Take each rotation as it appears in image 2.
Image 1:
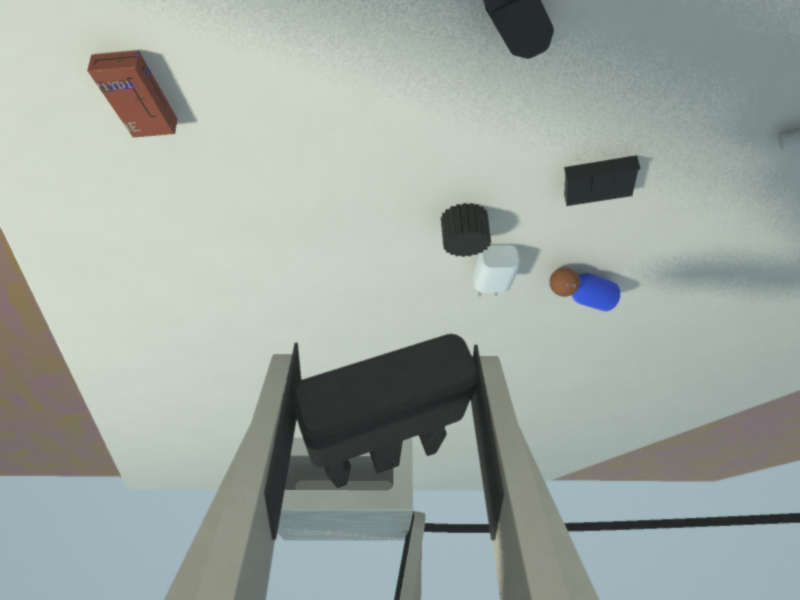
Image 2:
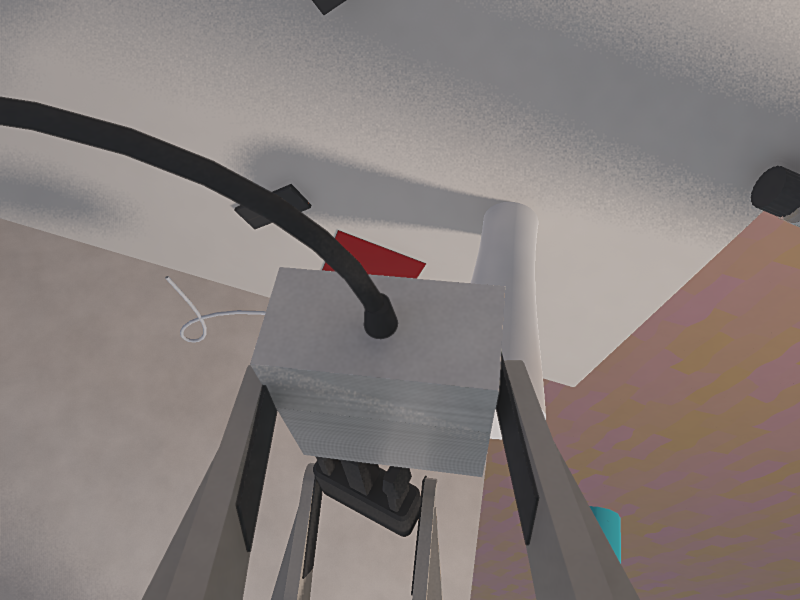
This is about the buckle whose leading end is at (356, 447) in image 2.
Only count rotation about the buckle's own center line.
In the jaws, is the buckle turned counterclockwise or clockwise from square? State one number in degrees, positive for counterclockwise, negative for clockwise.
-20
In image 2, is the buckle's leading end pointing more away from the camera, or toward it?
toward
